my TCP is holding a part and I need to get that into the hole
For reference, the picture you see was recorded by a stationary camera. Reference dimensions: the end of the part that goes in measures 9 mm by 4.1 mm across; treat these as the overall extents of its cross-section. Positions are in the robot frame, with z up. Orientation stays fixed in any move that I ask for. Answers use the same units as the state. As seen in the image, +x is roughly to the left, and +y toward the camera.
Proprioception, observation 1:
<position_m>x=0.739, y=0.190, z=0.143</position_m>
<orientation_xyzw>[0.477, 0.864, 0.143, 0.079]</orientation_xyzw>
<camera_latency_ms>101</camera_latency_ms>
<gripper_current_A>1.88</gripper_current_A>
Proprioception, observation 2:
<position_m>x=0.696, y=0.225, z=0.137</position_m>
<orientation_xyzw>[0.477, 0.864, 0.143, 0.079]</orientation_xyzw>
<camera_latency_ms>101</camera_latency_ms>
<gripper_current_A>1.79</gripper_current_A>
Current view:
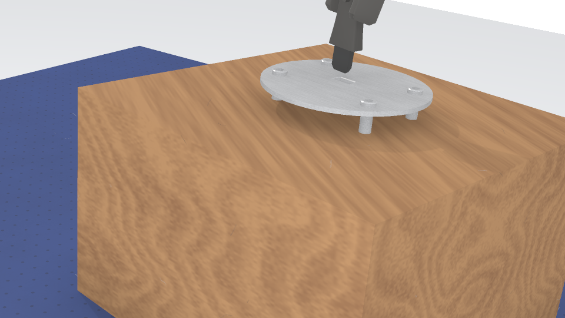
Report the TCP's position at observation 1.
x=0.739, y=0.190, z=0.143
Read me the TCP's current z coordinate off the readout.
0.137 m
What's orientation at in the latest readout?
[0.477, 0.864, 0.143, 0.079]
